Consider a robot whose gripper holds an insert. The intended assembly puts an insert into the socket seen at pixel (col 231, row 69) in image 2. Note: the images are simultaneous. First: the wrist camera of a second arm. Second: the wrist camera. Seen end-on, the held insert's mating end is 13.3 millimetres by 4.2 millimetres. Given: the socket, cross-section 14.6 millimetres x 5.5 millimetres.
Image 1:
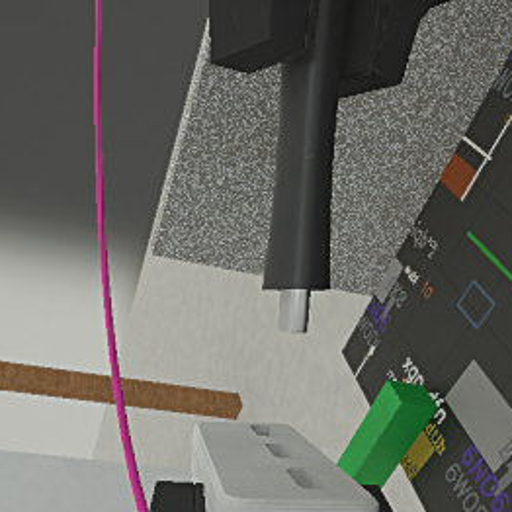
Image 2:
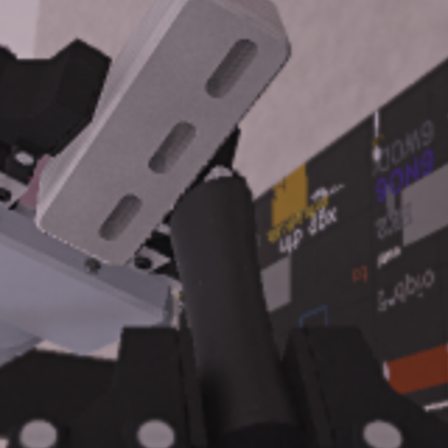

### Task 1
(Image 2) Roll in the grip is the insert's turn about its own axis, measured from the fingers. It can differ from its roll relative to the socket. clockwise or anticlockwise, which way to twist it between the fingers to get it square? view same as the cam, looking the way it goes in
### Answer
anticlockwise
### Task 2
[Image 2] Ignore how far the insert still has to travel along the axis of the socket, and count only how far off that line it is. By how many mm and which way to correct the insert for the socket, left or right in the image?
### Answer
9.5 mm right
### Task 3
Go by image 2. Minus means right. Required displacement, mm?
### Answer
-9.5 mm
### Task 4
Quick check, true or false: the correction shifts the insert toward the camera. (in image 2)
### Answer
True
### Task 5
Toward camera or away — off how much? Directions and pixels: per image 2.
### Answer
12.3 mm away from the camera.
